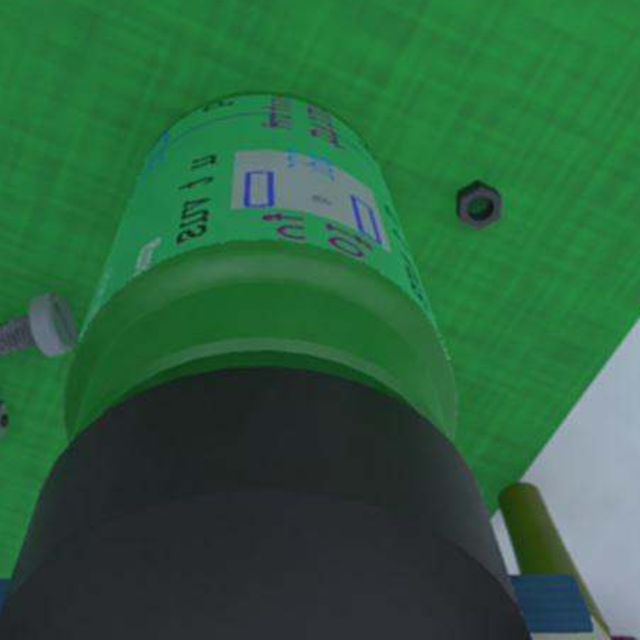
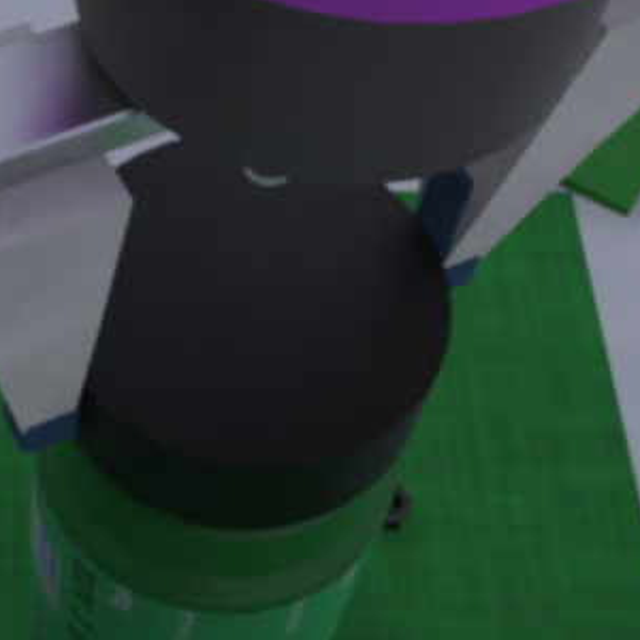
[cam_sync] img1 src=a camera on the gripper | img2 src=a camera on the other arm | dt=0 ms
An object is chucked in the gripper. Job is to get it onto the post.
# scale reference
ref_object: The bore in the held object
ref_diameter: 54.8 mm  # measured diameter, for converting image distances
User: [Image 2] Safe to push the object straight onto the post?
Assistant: Yes. It's lined up and straight, so push it straight on.
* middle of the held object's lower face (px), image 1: (260, 551)
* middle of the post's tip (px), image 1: (260, 511)
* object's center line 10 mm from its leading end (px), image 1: (261, 618)
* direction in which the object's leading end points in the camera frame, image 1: [-0.01, -0.43, 0.90]
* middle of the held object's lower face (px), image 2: (233, 359)
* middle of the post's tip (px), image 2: (227, 380)
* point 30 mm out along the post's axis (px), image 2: (251, 276)
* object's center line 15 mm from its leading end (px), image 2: (245, 307)
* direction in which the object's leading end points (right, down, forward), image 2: [0.02, 0.54, 0.84]
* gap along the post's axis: 7.0 mm
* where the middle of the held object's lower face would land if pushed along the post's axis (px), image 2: (228, 381)
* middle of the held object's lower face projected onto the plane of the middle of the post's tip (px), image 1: (260, 511)
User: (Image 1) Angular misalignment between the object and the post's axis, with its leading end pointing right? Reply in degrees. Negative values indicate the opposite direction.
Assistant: 0.0
